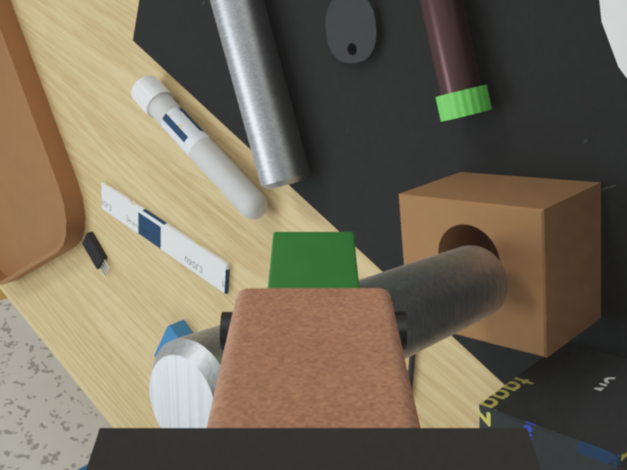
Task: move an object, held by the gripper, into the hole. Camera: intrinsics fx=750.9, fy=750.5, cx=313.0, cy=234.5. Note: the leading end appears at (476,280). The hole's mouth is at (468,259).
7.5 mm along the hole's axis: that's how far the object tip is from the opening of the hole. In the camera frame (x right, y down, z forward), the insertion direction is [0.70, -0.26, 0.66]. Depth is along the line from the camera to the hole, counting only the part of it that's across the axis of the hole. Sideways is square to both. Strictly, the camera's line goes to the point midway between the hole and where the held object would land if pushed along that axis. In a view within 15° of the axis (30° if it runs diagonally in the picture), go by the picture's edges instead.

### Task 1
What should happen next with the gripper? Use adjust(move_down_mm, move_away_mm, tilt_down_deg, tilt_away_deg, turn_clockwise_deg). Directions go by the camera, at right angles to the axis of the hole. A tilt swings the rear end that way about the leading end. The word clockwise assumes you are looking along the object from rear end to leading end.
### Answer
adjust(-5.6, 5.2, 3, 10, 0)
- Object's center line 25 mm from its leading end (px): (426,301)
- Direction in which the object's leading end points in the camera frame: [0.62, -0.14, 0.78]
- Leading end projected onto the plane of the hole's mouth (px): (493,271)
